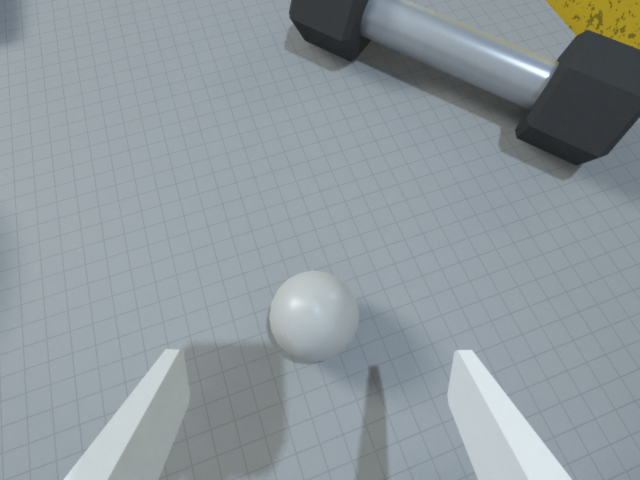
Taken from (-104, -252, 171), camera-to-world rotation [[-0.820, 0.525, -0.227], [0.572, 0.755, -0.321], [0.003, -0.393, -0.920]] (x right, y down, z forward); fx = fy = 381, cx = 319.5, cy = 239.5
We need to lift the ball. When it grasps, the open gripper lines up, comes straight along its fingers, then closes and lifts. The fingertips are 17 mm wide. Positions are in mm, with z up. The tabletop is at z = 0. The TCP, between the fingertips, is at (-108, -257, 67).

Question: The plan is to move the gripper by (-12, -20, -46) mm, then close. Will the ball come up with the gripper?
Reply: Yes

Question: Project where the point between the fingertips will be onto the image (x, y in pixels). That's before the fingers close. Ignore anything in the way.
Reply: (315, 318)

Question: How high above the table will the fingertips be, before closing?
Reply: 21 mm
